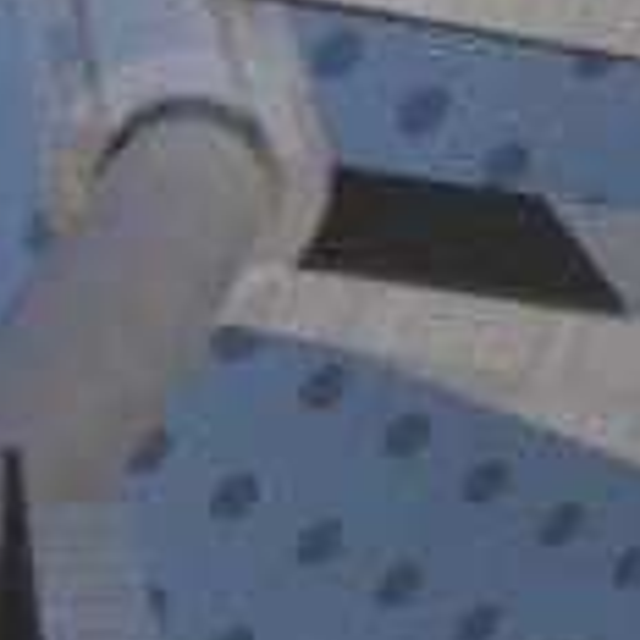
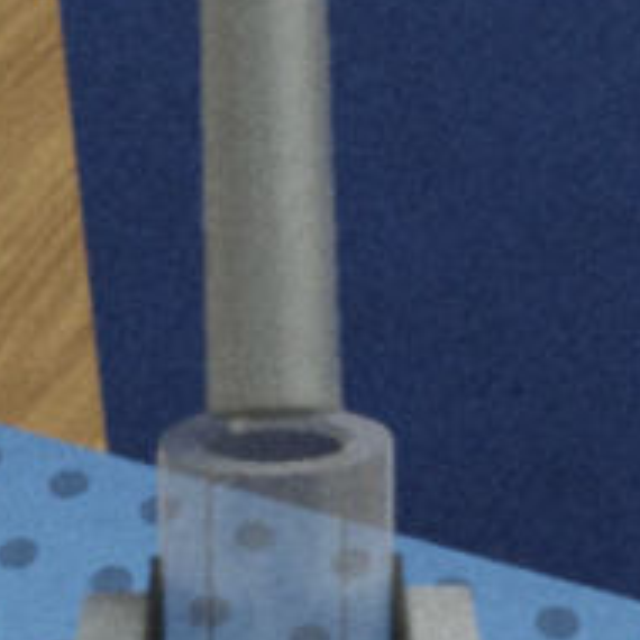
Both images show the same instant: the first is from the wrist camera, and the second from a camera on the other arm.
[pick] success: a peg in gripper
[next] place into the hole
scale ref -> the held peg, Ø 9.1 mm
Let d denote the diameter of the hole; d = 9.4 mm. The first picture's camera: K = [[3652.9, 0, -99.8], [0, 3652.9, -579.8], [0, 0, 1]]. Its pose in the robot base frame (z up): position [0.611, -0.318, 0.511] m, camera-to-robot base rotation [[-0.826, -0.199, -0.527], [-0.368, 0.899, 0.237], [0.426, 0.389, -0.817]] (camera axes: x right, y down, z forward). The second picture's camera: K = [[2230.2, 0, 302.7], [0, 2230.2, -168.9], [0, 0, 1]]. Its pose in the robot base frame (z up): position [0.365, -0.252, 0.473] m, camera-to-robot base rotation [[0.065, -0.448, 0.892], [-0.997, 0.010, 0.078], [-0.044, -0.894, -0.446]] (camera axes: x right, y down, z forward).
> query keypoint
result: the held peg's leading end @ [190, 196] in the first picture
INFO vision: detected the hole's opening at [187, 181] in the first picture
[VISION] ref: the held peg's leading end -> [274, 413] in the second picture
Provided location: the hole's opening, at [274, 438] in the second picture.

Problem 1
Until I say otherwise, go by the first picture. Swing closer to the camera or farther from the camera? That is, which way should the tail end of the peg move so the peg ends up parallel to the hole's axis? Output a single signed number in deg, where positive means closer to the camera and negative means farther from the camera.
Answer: -10
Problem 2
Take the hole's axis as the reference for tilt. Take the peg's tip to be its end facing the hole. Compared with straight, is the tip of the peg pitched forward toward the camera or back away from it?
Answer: The tip is pitched back away from the camera.
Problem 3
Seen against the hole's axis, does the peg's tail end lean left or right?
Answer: Left
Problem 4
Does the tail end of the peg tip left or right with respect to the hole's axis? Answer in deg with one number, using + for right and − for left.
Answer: -19
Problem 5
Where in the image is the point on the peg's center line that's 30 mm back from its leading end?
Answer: [36, 428]
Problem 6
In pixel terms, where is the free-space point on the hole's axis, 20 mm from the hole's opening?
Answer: [228, 366]
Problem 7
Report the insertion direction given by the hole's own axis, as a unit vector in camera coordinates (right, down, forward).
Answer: [-0.03, -0.27, 0.96]
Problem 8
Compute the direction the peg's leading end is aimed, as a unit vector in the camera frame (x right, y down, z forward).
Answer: [0.32, -0.17, 0.93]
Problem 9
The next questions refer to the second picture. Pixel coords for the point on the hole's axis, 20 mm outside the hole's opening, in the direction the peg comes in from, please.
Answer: [271, 146]
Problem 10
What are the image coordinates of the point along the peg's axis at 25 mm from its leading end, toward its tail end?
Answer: [265, 56]
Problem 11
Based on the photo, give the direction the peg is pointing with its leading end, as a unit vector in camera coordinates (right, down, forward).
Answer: [0.03, 0.94, -0.34]
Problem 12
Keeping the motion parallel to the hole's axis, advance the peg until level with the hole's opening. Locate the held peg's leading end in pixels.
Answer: [274, 439]
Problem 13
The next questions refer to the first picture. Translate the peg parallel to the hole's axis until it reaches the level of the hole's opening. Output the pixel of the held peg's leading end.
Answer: [187, 181]
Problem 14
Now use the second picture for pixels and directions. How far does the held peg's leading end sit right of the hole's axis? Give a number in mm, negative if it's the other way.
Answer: 0.0
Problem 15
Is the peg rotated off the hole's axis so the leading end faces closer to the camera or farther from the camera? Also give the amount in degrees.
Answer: Closer, 21°
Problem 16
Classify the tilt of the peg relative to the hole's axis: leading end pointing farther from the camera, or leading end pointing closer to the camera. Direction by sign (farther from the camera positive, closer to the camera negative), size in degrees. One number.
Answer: -21
